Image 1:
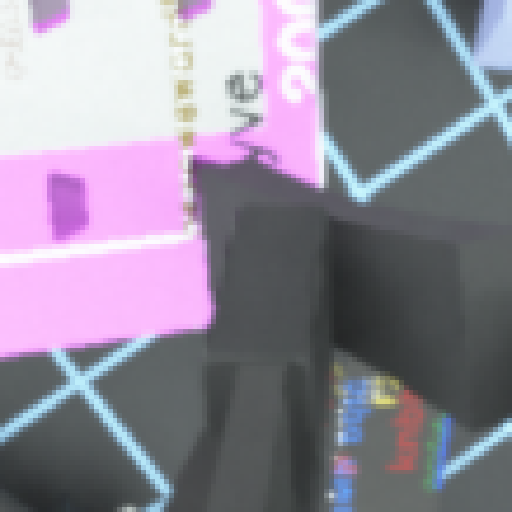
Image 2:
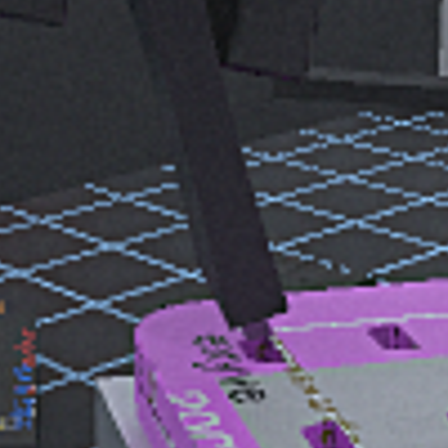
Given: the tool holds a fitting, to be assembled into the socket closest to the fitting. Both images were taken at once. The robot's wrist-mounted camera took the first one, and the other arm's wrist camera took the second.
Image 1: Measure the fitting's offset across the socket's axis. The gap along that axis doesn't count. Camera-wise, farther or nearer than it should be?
Farther
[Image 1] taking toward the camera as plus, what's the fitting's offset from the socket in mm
-4 mm
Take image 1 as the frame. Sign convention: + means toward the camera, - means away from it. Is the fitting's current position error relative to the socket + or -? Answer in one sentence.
The error is -.
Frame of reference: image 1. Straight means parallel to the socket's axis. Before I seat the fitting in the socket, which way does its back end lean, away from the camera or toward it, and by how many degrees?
Toward the camera, by 5 degrees.
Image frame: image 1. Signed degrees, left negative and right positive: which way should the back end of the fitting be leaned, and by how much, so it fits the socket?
-18°
